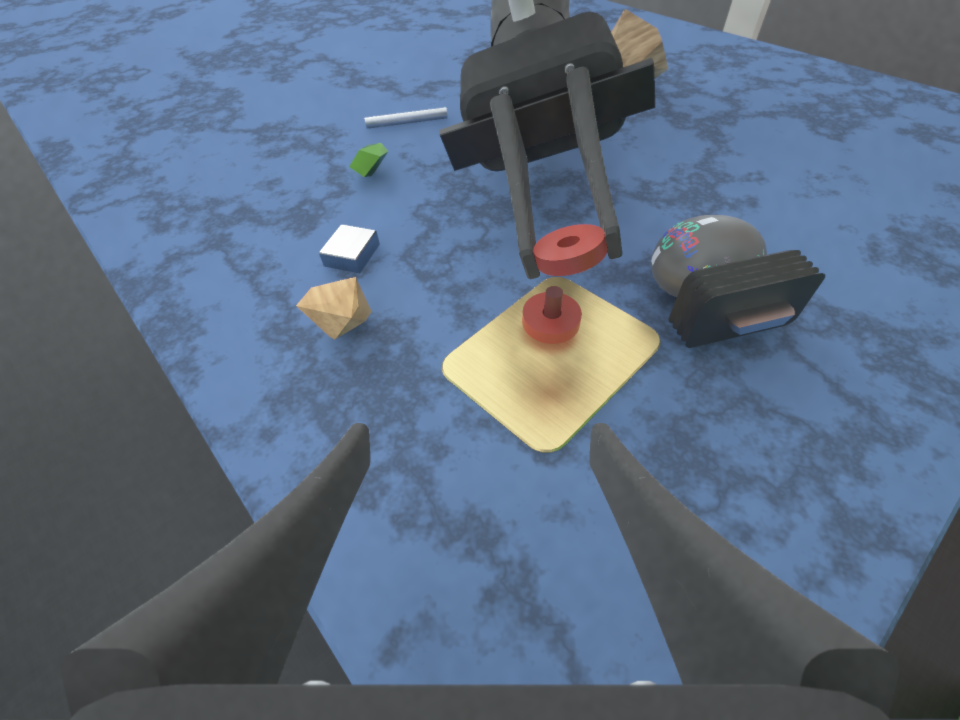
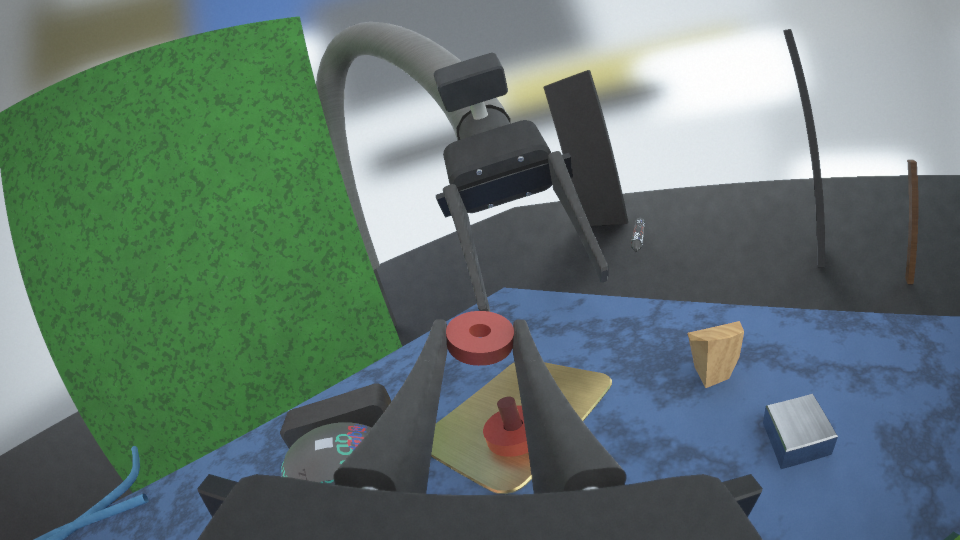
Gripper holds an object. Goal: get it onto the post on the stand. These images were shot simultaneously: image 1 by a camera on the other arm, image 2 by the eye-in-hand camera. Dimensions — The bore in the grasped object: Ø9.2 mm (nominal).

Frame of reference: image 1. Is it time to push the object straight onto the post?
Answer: No. Tilt the object's top 18.1° right and 10.8° towards the camera, pivoting on its bottom. Shift the object 5.5 mm left and 7.6 mm away from the camera. Then slide it straight on.
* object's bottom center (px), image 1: (571, 257)
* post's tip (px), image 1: (554, 291)
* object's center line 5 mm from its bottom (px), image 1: (569, 246)
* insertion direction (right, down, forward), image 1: [0.04, 0.62, 0.78]
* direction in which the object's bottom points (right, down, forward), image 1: [0.31, 0.75, 0.58]
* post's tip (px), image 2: (505, 402)
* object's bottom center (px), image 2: (479, 343)
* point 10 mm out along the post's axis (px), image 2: (500, 384)
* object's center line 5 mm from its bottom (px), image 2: (479, 334)
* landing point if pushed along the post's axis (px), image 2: (496, 393)
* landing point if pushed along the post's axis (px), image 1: (565, 304)

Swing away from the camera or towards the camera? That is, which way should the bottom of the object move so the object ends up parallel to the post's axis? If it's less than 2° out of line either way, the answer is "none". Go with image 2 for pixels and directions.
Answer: towards

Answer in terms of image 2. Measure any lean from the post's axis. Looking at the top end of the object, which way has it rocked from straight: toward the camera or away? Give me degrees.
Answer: Toward the camera, 16.0°

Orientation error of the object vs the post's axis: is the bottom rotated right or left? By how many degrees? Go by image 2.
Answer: left, 13.7°

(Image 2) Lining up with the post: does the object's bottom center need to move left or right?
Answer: right
